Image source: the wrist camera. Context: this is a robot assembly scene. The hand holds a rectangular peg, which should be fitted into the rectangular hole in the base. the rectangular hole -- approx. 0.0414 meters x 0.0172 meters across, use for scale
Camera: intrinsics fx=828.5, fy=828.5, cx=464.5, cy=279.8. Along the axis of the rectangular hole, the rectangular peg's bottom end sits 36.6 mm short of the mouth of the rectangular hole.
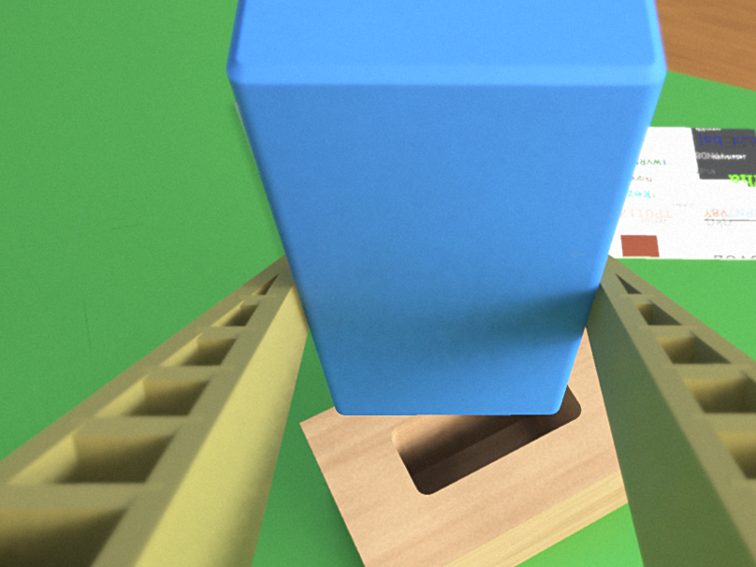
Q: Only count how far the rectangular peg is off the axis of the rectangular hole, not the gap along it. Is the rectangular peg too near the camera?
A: Yes
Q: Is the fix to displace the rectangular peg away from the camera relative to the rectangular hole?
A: Yes
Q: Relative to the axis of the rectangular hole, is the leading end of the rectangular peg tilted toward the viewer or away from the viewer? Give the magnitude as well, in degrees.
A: 0°
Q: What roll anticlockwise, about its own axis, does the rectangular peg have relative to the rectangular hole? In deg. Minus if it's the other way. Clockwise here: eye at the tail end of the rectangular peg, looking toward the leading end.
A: -28
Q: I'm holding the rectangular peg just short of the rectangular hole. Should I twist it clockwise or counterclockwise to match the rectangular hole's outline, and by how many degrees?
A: Counterclockwise, 28 degrees.
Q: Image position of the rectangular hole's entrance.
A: (487, 422)
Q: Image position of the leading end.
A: (447, 376)
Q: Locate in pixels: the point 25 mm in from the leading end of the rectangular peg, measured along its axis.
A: (447, 312)
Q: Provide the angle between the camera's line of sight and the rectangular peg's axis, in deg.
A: 23
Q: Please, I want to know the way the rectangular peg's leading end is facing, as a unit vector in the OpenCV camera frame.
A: [-0.02, 0.50, 0.87]
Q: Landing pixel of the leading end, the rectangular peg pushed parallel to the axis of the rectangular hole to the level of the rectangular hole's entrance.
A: (447, 442)
